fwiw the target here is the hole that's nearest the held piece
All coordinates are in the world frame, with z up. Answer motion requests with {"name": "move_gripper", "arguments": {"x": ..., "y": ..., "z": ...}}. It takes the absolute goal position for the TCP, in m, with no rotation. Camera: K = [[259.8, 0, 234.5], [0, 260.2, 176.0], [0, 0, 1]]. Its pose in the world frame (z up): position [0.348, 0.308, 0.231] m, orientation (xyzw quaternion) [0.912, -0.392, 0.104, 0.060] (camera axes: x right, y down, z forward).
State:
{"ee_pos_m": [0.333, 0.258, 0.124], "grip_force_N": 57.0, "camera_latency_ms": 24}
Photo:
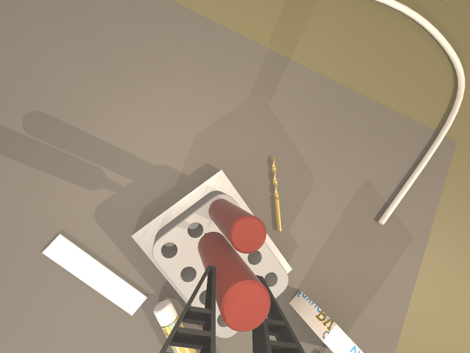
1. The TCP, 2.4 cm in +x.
{"name": "move_gripper", "arguments": {"x": 0.357, "y": 0.258, "z": 0.124}}
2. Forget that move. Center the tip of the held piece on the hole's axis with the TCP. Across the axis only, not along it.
{"name": "move_gripper", "arguments": {"x": 0.330, "y": 0.265, "z": 0.124}}
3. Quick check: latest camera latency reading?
24 ms
